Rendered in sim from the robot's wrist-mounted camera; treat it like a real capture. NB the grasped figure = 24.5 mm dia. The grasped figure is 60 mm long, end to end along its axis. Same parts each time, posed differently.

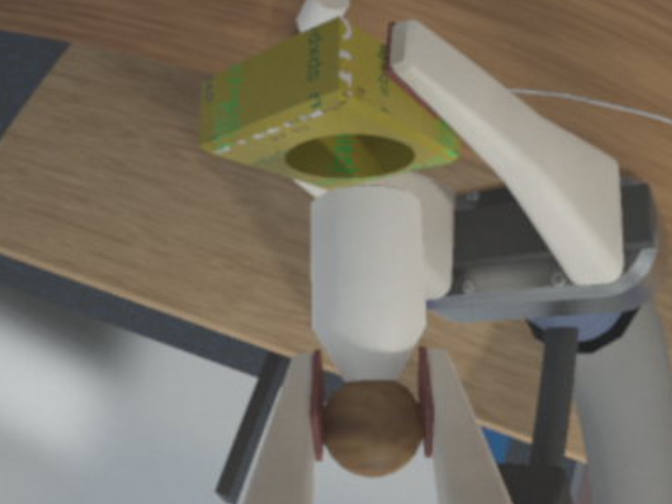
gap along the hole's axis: 11 mm

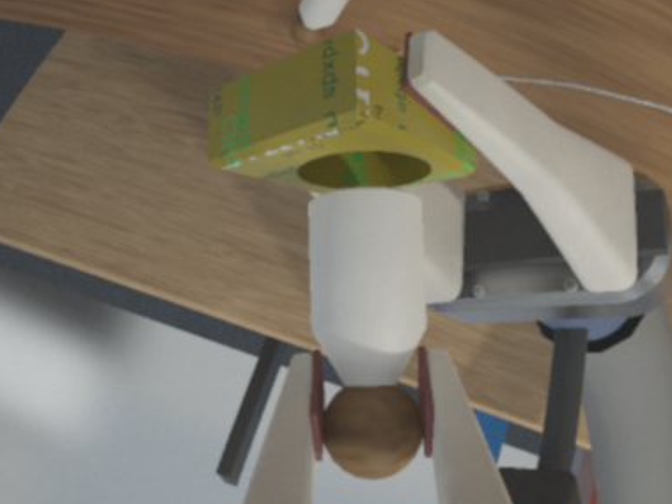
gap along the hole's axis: 7 mm

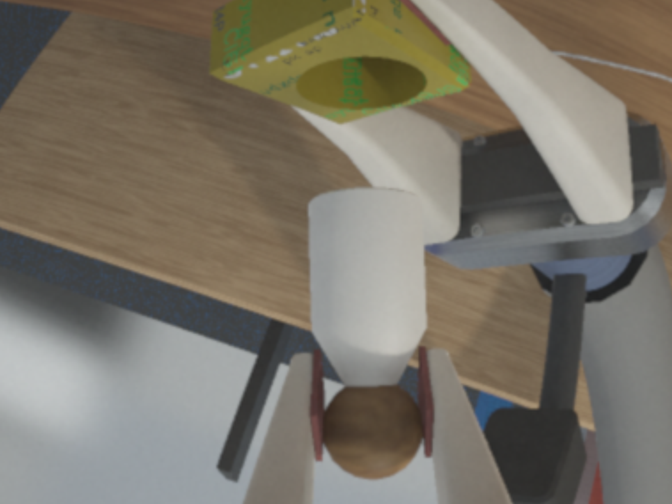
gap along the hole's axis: 28 mm

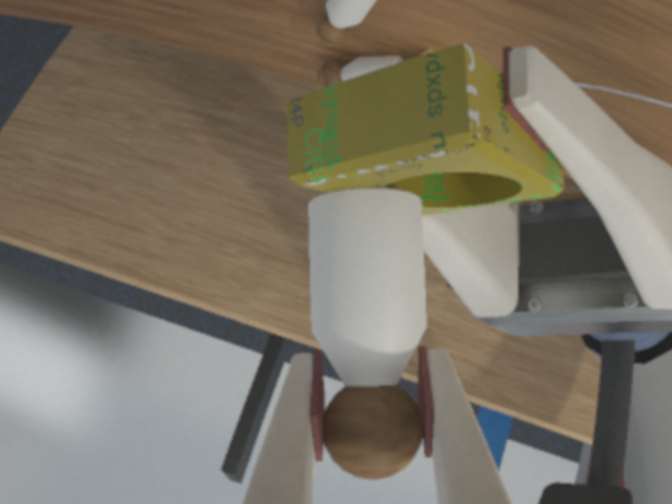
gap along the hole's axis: 0 mm

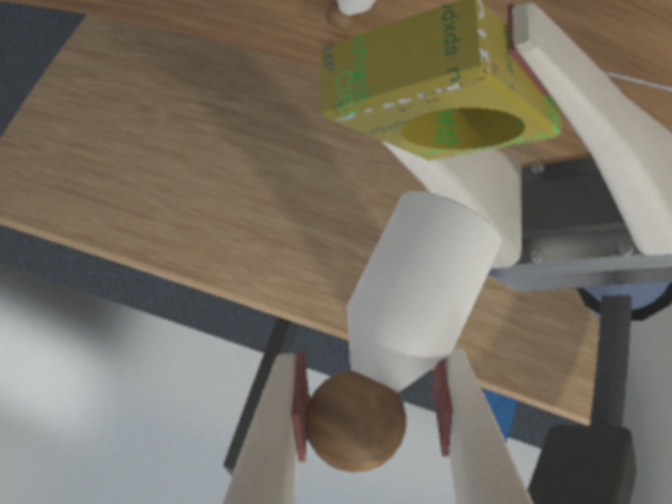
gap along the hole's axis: 23 mm

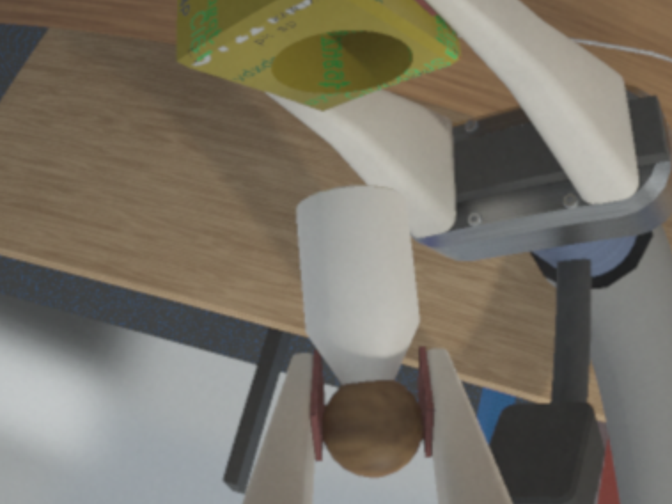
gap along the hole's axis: 27 mm

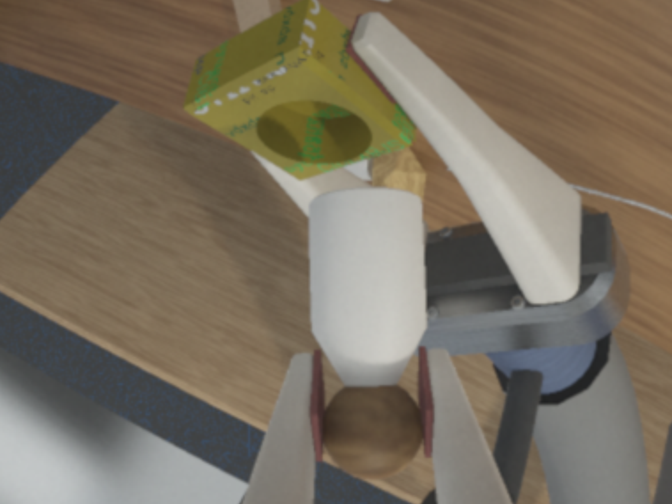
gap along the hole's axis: 26 mm

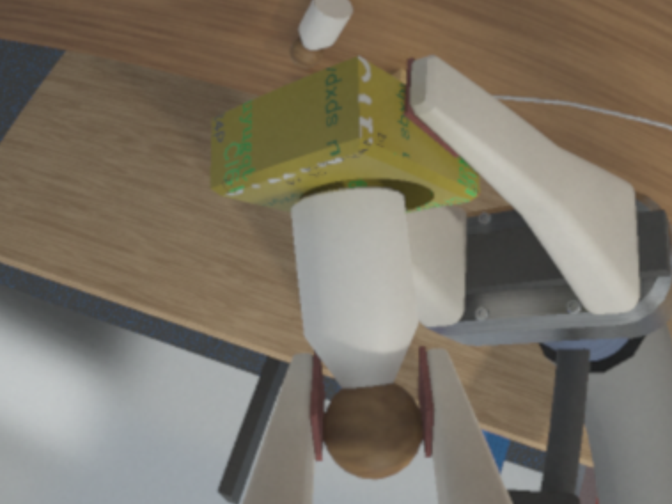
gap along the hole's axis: 1 mm
